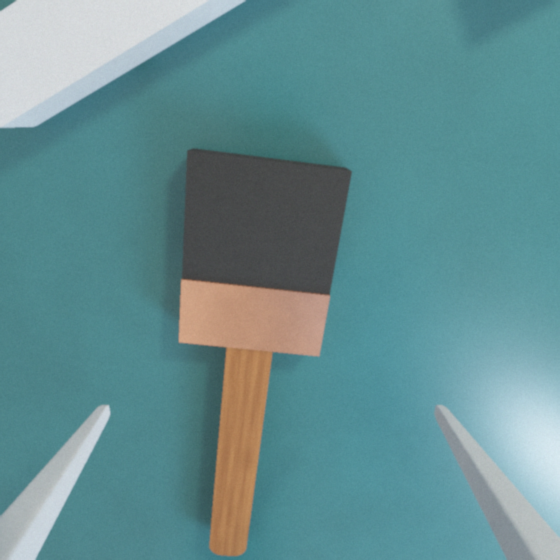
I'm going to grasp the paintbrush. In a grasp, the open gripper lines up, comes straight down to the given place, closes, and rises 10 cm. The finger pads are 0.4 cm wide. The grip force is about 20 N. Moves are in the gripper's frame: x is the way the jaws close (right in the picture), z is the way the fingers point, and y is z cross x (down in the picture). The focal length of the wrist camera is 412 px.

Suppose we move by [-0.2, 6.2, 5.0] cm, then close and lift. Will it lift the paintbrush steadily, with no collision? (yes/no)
yes

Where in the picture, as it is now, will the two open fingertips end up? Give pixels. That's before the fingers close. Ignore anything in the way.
[165, 450] and [370, 450]

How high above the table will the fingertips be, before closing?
0.7 cm

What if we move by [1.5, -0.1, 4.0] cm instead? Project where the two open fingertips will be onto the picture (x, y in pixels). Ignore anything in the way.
[190, 337] and [436, 338]

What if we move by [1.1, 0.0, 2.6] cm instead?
[170, 359] and [438, 360]

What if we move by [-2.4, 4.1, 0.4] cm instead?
[58, 502] and [341, 502]
